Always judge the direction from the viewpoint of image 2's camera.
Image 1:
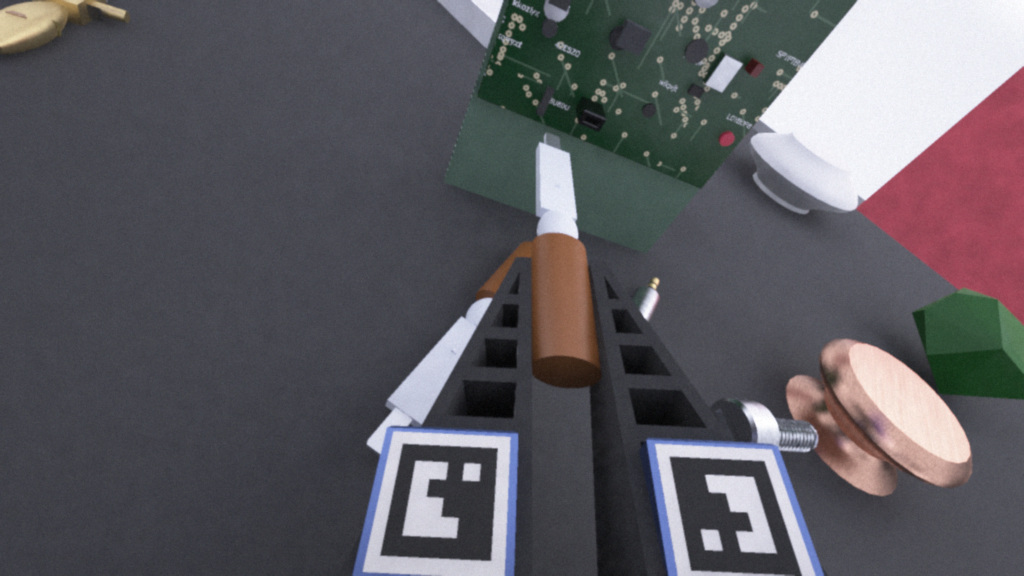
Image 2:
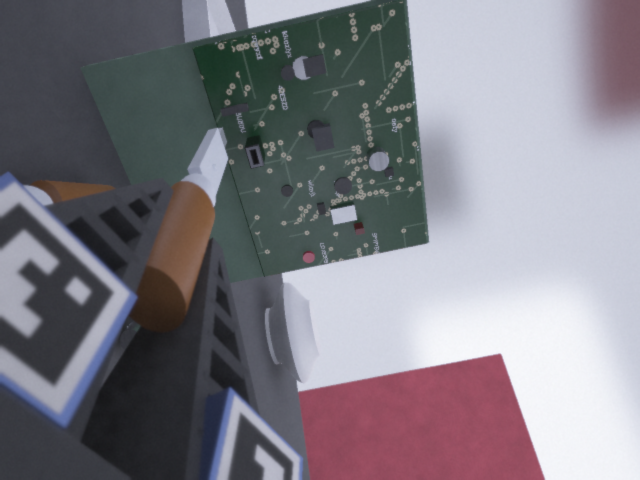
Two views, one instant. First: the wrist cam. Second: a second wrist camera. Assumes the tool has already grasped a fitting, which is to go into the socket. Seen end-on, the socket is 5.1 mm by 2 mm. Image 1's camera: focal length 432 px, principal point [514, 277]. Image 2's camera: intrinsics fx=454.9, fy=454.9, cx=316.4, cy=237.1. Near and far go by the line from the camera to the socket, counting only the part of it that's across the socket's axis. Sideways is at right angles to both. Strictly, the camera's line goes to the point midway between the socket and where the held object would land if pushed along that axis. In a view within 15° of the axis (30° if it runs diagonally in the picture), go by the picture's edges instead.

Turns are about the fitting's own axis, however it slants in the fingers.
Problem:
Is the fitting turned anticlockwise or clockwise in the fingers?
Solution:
Clockwise
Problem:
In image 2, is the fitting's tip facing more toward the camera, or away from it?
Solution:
Away
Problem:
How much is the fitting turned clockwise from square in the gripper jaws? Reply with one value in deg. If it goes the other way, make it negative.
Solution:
18.8
